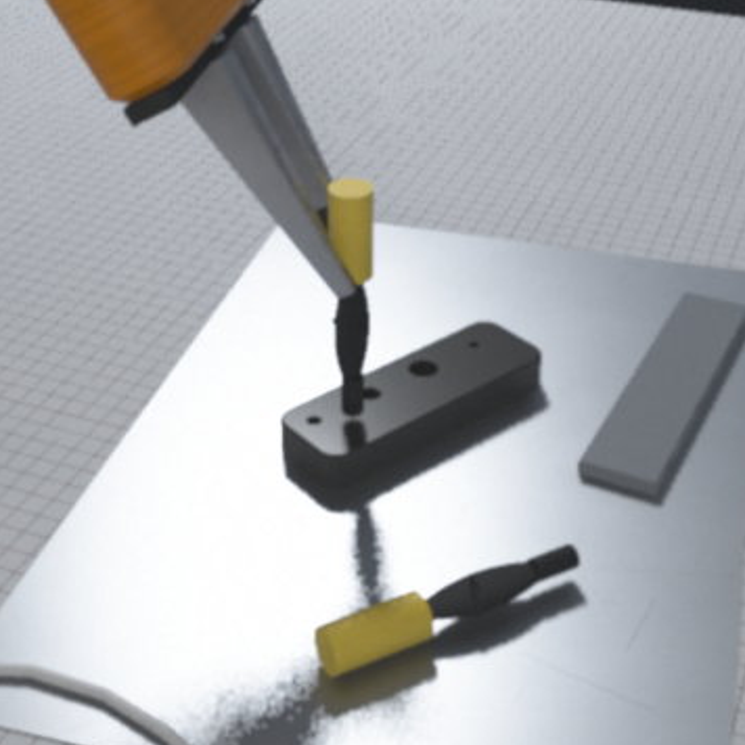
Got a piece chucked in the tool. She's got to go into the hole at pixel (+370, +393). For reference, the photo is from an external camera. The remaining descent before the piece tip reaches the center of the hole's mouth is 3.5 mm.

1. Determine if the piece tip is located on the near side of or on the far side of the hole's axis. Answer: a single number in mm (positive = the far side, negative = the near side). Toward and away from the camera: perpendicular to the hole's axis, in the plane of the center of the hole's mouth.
-15.2
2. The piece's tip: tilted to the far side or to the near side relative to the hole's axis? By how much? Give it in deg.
0°
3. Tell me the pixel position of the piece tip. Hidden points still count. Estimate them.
[352, 410]
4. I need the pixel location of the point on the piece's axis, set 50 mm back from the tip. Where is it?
[351, 283]
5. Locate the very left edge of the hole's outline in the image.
[359, 393]
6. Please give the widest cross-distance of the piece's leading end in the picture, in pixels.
22 px
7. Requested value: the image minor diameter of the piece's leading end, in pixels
13 px
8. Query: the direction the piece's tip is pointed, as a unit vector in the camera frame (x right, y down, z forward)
[0.00, 0.90, 0.44]
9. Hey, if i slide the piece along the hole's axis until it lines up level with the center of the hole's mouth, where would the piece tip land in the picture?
[352, 419]
